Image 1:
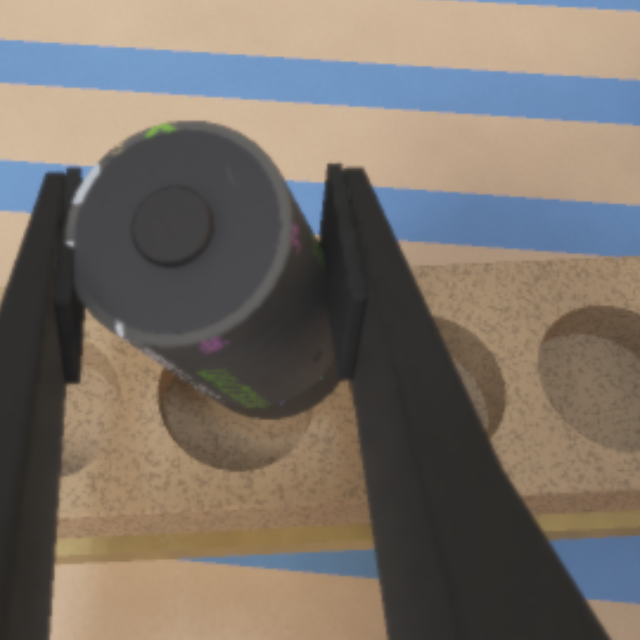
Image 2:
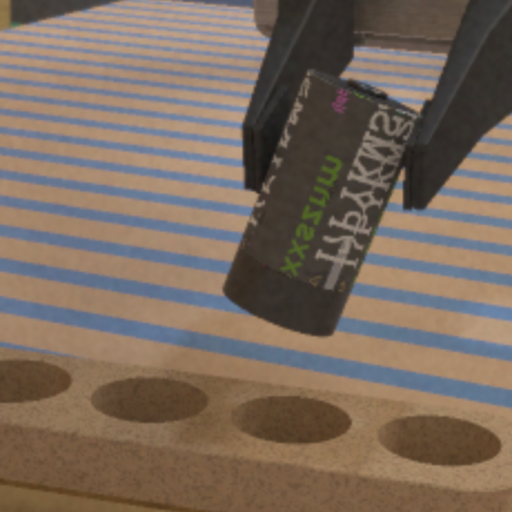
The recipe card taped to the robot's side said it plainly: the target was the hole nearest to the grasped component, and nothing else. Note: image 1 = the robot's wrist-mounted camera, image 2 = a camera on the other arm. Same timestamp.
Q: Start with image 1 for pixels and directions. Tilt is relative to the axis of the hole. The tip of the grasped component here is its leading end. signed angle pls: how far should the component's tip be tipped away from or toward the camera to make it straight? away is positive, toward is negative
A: -13°

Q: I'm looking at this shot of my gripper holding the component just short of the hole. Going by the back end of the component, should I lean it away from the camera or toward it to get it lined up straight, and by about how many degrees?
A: Away from the camera, 13°

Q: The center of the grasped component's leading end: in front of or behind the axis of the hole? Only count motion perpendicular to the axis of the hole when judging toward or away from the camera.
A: Behind

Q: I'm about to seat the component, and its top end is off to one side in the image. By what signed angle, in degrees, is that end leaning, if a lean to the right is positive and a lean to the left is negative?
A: -14°

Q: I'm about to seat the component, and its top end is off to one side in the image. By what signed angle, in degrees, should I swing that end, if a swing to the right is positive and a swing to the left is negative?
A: 14°
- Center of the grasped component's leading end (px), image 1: (270, 333)
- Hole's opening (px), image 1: (235, 394)
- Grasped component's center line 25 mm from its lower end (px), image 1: (230, 289)
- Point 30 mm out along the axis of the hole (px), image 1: (243, 319)
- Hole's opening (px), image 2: (291, 419)
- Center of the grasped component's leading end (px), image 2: (277, 312)
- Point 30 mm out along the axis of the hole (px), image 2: (298, 290)
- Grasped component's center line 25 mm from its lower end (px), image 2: (320, 204)
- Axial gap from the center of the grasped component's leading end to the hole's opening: 2.4 cm
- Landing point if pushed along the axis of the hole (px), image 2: (272, 416)
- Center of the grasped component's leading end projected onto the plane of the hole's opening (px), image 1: (260, 392)
